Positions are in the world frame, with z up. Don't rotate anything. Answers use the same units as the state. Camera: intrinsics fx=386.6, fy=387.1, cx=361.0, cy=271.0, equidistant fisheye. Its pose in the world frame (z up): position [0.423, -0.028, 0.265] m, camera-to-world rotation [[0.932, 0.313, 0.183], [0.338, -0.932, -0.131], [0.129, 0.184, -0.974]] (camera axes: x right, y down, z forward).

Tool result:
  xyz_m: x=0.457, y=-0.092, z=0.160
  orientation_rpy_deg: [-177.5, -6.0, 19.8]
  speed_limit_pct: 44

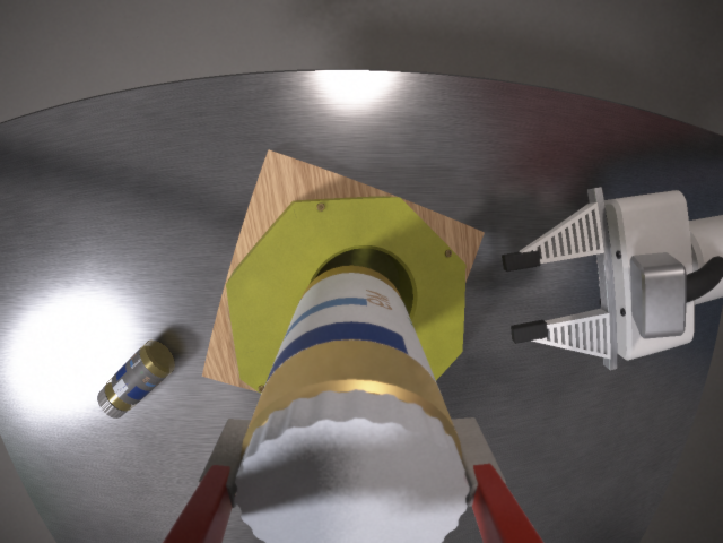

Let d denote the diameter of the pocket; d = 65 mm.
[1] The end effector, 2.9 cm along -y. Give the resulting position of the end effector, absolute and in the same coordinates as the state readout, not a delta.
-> x=0.457, y=-0.121, z=0.160
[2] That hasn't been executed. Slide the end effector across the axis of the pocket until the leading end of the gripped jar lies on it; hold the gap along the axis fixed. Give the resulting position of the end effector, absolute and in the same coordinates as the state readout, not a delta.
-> x=0.464, y=-0.084, z=0.159
